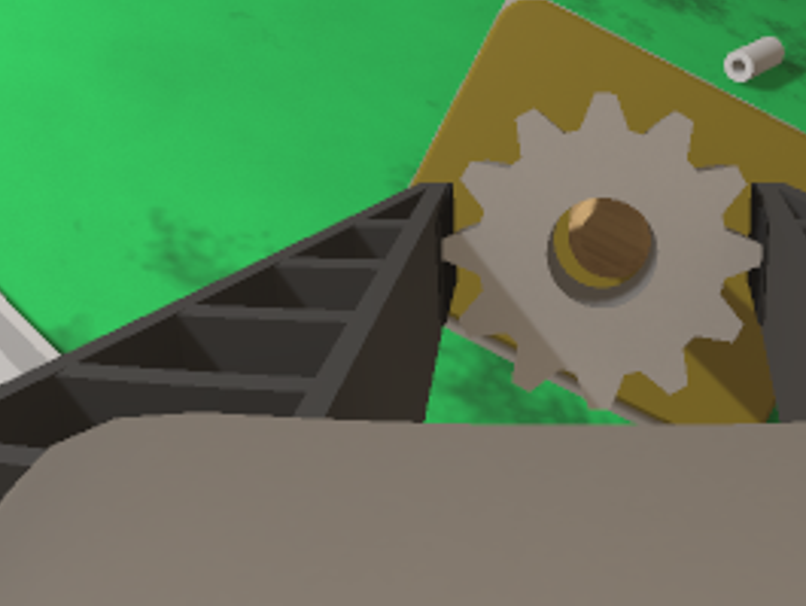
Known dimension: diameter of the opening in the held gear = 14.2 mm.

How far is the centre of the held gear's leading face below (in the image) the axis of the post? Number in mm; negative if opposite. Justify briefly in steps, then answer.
Leading end at x=602, y=239, post at x=612, y=236
Gap along the axis ≈ 8.9 mm
Pushed straight on, it lands at x=601, y=234
Its miss has a component of 1.4 px up in the image
Scale that way ≈ 6.43 px/mm
Offset = 1.4 / 6.43 = 0.2 mm
Final answer: -0.2
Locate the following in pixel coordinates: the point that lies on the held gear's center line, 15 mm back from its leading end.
x=602, y=247
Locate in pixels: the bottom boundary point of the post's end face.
x=612, y=266
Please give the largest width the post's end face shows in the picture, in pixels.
62
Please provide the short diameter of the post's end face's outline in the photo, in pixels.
61
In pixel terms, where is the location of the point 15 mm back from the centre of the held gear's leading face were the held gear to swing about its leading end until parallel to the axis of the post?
x=604, y=249
